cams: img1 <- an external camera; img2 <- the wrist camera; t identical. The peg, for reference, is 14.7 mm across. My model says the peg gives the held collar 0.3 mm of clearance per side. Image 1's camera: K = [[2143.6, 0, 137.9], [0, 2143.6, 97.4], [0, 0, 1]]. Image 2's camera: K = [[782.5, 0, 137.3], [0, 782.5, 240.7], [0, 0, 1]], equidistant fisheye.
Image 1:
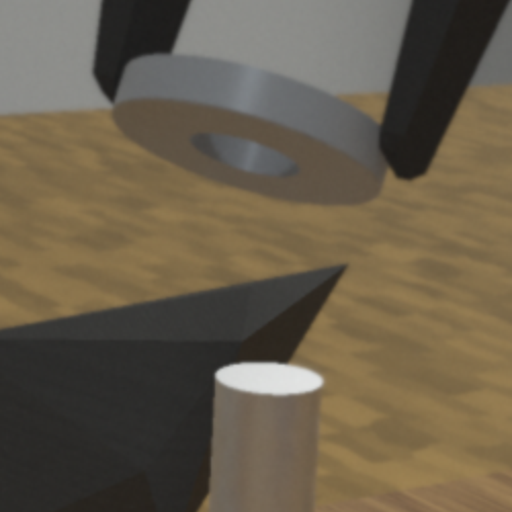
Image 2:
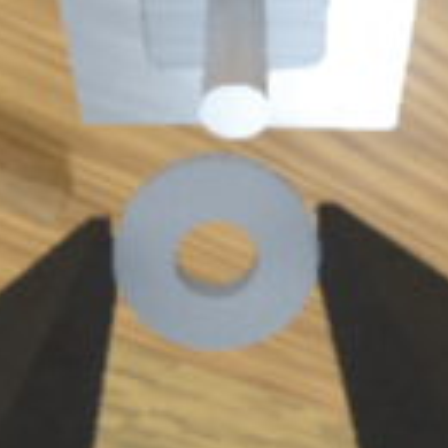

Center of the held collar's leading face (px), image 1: [244, 155]
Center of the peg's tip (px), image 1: [269, 378]
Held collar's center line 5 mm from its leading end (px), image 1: [254, 120]
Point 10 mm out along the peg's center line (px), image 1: [272, 307]
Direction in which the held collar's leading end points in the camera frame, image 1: [-0.29, 0.92, -0.27]
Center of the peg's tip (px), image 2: [234, 112]
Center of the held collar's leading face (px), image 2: [215, 247]
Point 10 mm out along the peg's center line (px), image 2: [234, 144]
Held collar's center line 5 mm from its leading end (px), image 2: [216, 257]
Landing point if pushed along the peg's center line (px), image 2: [220, 132]
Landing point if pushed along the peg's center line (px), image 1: [232, 385]
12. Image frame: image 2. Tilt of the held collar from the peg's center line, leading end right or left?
Left
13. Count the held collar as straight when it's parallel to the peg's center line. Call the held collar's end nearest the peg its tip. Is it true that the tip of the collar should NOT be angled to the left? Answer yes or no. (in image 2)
yes
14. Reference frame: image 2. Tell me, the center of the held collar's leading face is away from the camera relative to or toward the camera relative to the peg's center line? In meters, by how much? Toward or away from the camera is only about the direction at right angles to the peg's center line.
Away, 0.0060 m
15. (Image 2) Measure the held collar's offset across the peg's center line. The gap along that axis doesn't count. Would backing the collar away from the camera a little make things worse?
Yes
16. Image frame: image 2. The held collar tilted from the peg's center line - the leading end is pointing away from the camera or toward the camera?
Away
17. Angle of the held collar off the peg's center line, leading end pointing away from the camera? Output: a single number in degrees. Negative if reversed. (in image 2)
29
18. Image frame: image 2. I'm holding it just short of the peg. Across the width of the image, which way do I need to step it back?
To the right.
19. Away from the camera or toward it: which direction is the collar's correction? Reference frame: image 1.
Away from the camera.
